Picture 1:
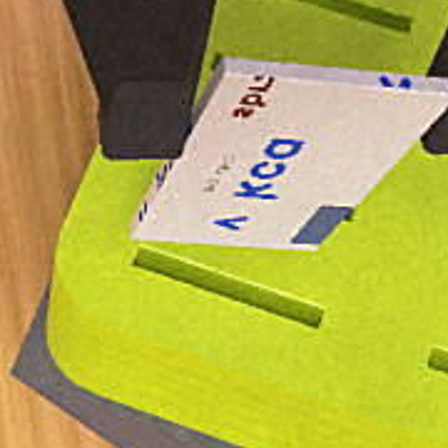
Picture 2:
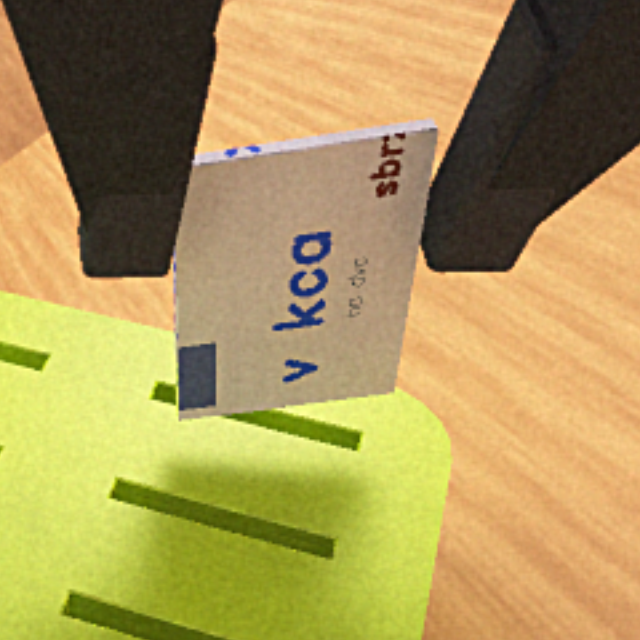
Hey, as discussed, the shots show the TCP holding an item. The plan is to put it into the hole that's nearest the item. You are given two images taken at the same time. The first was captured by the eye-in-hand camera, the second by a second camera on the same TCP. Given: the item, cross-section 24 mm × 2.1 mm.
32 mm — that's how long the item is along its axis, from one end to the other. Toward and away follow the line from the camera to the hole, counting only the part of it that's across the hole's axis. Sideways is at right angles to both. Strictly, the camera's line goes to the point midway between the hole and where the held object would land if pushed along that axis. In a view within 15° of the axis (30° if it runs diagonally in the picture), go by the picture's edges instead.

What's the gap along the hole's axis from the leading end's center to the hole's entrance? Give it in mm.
5.5 mm
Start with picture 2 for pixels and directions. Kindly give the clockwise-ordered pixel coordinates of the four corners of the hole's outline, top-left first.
(157, 381), (361, 432), (357, 449), (150, 397)
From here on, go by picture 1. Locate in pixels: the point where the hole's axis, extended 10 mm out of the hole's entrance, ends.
(247, 244)
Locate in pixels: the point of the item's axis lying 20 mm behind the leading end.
(290, 147)
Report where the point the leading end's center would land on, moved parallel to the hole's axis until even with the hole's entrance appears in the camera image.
(213, 261)
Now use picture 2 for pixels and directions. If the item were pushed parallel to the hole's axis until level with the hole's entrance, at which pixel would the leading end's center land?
(273, 436)
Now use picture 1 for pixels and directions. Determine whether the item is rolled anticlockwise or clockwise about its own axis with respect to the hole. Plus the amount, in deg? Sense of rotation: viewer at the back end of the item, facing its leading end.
23° anticlockwise
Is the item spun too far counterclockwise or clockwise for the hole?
Counterclockwise
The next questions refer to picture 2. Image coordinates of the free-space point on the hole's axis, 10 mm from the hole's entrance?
(271, 351)
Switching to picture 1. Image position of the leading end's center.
(222, 238)
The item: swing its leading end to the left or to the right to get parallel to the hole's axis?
Right
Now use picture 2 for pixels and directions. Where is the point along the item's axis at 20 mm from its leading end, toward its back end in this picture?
(294, 253)
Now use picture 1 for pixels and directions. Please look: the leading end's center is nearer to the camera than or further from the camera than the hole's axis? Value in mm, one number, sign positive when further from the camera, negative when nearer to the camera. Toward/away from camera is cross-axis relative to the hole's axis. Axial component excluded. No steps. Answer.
2.6
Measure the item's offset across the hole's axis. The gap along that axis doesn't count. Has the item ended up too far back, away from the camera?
Yes
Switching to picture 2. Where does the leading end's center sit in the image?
(283, 402)
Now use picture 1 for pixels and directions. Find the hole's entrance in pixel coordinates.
(228, 285)
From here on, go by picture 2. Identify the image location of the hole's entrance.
(254, 414)
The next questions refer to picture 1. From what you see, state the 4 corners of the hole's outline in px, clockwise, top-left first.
(140, 245), (325, 308), (319, 327), (133, 263)
